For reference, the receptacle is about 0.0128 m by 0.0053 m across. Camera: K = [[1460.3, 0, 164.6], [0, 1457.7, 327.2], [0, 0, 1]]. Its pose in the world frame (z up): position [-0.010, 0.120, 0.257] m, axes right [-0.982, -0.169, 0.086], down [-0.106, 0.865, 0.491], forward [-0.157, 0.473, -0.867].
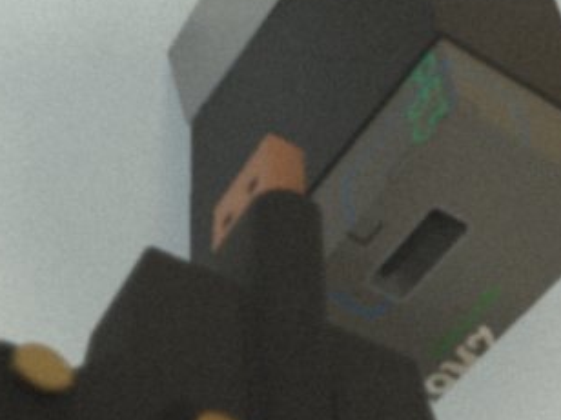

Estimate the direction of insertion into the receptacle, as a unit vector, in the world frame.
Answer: [-0.07, -0.19, -0.98]
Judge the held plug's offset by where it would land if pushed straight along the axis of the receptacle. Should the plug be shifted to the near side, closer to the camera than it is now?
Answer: No
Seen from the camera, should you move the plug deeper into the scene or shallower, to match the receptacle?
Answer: Deeper
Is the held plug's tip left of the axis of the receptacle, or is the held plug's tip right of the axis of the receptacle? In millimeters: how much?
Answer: Left, 16.5 mm
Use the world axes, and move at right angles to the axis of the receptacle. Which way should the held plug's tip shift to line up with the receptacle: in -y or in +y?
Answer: +y
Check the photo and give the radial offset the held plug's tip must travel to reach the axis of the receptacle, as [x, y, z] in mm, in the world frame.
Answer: [-20.1, 6.8, 0.2]
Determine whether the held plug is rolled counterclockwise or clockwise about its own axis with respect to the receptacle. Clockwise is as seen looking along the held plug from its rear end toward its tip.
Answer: Counterclockwise
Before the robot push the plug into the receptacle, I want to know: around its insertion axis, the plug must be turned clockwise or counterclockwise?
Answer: Clockwise
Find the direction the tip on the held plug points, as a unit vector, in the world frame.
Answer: [-0.10, -0.23, -0.97]
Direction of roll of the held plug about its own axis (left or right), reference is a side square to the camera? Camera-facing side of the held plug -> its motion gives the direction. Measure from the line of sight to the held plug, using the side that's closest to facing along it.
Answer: Right
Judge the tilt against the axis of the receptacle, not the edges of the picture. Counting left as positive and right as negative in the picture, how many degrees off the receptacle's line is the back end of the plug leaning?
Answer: 2°
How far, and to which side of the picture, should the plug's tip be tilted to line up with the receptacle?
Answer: 2° to the left
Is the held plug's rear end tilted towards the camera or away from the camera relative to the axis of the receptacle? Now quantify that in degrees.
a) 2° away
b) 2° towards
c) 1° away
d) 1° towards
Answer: a
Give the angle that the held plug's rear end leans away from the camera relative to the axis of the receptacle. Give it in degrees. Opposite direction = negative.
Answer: 2
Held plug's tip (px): (258, 180)
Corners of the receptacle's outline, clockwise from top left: (434, 205), (471, 225), (402, 301), (365, 281)
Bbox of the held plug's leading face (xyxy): [214, 132, 304, 226]
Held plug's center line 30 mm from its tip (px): (256, 367)
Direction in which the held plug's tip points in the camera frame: [0.05, -0.66, 0.75]
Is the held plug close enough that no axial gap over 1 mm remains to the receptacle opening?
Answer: Yes
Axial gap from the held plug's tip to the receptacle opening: 0.5 mm
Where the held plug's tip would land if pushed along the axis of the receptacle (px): (258, 178)
